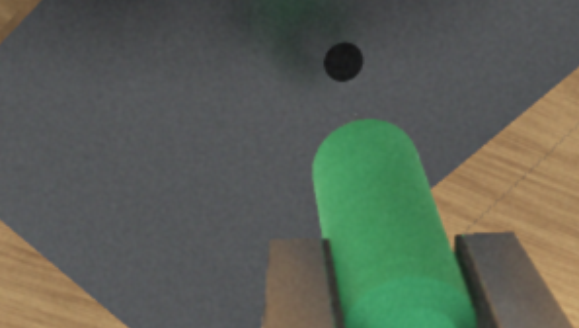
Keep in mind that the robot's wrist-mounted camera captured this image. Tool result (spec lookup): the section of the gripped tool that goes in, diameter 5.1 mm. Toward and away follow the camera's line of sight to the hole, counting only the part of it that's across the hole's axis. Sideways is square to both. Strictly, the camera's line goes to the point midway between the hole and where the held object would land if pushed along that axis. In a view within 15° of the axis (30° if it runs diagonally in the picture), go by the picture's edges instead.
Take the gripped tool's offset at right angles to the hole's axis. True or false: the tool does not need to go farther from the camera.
True
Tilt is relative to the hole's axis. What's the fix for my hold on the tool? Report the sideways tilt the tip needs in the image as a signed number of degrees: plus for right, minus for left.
-4°
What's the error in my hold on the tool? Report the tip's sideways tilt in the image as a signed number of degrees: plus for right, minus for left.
4°
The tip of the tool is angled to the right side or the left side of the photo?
It is angled to the right side.
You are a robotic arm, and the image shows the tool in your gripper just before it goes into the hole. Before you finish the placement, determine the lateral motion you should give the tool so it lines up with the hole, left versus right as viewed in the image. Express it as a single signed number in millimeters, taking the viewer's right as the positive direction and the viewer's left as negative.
+1.9 mm
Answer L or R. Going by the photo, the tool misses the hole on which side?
L
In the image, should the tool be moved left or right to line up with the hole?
Right
